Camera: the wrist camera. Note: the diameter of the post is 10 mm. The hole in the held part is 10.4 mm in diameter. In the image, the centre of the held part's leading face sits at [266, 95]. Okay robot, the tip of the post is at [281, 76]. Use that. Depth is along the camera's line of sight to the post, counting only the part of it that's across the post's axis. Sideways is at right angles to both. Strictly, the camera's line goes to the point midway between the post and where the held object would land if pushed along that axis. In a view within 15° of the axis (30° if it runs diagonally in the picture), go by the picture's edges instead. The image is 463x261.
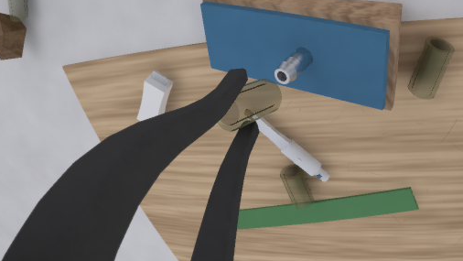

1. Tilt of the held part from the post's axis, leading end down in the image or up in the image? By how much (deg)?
12 degrees down
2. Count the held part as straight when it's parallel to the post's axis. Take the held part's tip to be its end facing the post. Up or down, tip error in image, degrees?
Down 12°
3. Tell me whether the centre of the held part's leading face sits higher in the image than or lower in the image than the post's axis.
Lower
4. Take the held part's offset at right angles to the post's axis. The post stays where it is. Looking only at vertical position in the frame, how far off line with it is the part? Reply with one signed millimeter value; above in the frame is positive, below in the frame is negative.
-1.6 mm
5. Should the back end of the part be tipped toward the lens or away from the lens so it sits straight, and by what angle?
Away from the lens, 16°
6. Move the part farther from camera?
No
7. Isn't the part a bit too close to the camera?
No
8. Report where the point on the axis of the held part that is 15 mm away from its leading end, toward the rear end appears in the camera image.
[246, 103]
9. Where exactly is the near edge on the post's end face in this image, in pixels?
[286, 72]
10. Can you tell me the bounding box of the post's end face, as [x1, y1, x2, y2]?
[274, 68, 289, 84]
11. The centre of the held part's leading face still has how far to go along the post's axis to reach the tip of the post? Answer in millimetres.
13.0 mm
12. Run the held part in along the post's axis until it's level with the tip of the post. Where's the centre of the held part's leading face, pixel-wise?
[282, 80]
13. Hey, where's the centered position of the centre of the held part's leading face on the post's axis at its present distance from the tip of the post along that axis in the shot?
[265, 91]
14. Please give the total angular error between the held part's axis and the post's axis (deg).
20
